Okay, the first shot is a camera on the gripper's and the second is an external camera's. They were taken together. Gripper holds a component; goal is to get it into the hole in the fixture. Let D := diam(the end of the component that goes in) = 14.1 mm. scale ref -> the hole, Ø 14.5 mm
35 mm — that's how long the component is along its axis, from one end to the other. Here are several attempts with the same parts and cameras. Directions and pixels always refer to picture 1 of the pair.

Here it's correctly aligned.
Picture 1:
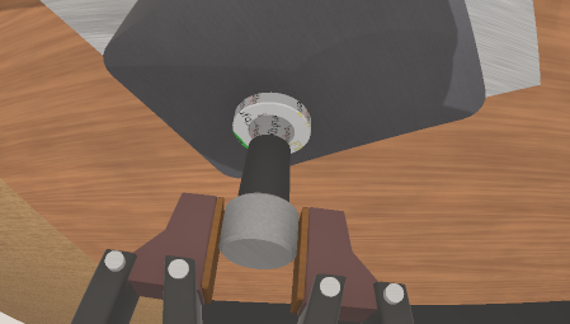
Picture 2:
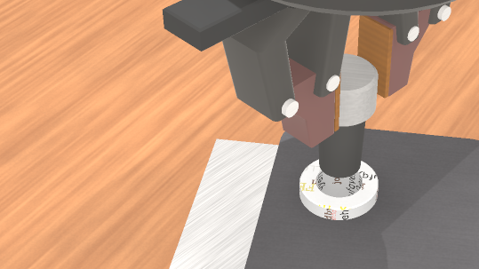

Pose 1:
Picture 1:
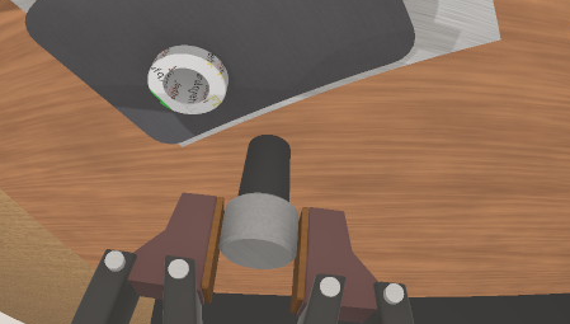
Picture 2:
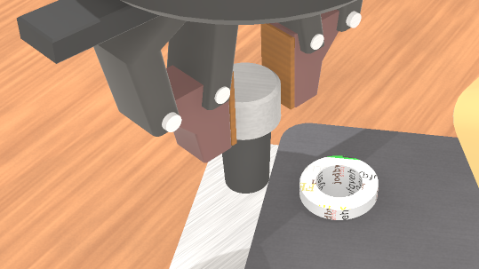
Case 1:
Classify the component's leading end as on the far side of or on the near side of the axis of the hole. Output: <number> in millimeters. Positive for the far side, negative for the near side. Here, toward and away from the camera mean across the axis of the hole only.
7.2
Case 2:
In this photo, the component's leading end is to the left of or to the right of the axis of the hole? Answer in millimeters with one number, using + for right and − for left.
28.4
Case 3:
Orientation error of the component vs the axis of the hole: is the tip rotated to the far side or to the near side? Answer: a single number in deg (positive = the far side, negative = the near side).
0
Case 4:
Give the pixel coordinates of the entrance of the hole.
[185, 86]
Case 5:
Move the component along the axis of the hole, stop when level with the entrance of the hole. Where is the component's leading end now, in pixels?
[272, 121]

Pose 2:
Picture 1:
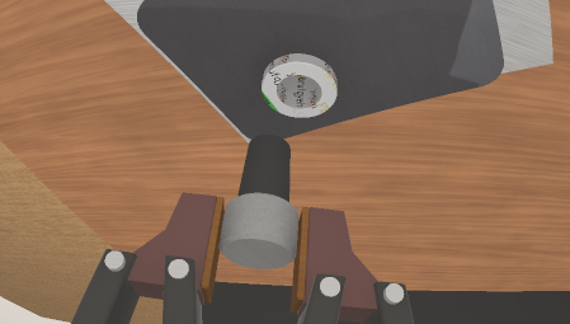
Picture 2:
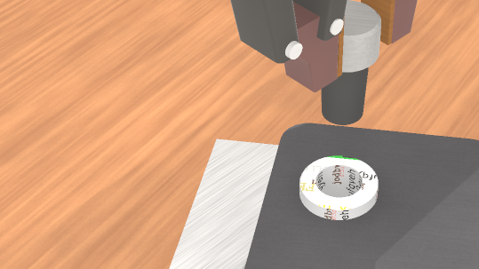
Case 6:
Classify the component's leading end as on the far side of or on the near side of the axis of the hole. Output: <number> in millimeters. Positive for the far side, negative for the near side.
5.8
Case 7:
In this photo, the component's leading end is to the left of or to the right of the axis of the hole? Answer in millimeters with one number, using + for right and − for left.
-7.1
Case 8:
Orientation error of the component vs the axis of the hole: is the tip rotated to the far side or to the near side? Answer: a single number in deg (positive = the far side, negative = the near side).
1
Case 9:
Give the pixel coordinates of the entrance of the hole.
[299, 92]
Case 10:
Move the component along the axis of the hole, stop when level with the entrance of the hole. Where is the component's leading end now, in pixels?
[275, 102]
